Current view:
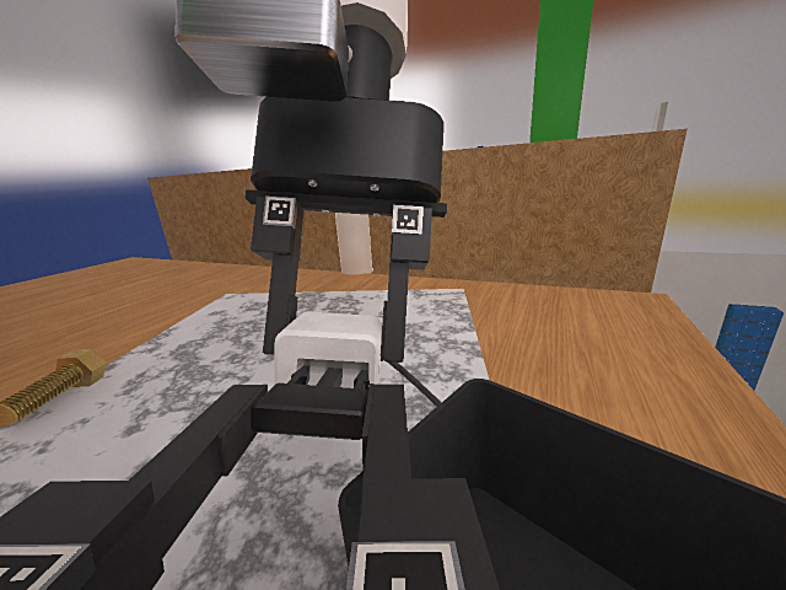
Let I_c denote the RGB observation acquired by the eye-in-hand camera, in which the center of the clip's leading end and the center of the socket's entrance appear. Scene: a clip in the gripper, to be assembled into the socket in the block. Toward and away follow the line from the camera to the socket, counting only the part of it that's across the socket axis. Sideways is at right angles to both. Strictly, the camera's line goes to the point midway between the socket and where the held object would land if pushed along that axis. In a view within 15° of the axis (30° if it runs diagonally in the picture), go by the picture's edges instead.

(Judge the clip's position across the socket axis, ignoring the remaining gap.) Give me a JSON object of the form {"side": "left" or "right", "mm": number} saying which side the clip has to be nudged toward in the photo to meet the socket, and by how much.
{"side": "left", "mm": 2}

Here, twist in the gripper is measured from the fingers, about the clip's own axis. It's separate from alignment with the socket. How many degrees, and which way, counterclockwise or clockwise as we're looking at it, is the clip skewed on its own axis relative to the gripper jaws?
4 degrees clockwise

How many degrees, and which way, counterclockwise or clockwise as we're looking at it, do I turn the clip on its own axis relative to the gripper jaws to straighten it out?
4 degrees counterclockwise

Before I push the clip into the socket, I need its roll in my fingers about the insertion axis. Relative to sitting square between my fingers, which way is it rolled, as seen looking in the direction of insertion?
Clockwise

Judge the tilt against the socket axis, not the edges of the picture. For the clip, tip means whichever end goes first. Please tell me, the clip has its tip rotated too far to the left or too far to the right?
Too far to the right.

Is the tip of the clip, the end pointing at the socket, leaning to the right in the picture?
Yes

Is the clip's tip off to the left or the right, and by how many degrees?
The right, 3°

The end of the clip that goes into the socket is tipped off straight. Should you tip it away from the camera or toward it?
toward

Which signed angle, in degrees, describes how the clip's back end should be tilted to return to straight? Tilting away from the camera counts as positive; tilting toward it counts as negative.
+4°

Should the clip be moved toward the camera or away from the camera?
toward the camera

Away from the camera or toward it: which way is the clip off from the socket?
away
